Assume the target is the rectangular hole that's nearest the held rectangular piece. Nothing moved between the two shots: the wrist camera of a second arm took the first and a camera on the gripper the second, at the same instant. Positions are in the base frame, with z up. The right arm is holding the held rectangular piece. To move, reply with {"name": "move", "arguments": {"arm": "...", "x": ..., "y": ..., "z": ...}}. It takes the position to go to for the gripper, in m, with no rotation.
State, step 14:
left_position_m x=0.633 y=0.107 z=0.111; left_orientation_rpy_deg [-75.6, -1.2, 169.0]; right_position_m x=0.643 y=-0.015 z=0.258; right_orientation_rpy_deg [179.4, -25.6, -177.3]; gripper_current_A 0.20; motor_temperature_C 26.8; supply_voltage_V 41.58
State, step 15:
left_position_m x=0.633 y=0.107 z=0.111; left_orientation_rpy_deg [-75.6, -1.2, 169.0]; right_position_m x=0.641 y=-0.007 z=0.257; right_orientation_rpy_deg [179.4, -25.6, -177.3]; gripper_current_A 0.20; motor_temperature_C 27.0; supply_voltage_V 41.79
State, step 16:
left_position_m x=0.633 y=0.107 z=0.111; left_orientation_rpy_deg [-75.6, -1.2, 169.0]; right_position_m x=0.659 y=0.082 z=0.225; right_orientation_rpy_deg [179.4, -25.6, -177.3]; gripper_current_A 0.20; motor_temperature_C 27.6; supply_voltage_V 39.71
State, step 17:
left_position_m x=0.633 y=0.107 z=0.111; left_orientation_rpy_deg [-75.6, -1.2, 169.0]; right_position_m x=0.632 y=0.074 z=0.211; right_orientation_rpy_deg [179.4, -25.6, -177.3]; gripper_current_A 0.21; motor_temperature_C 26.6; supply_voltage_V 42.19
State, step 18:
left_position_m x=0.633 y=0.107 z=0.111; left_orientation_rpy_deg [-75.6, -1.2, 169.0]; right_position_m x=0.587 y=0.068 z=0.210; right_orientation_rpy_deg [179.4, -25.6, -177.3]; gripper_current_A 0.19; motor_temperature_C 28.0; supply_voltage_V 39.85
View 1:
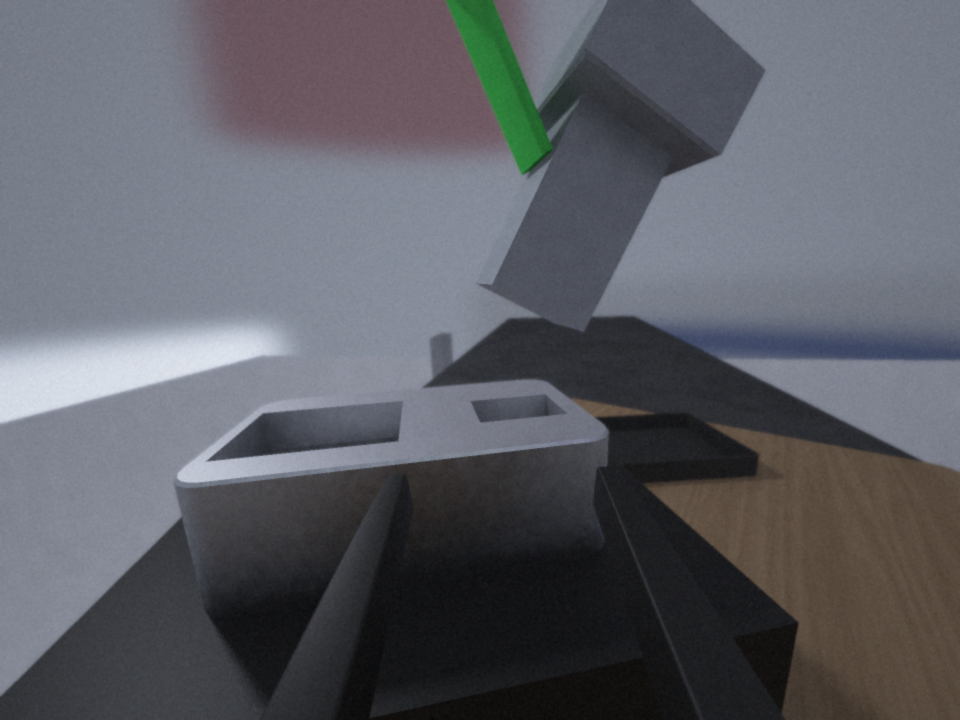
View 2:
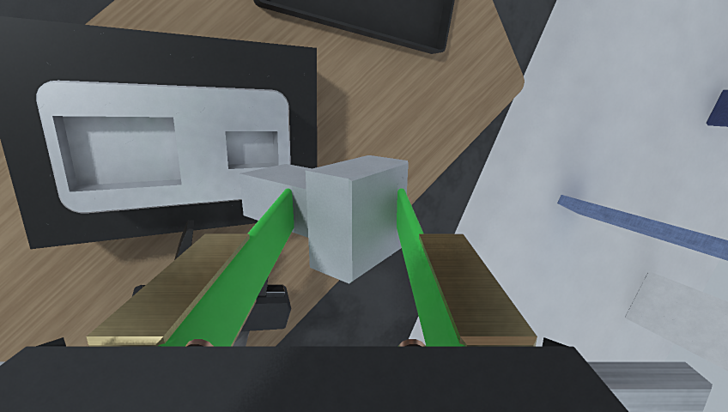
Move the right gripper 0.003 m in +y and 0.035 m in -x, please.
{"name": "move", "arguments": {"arm": "right", "x": 0.552, "y": 0.071, "z": 0.210}}
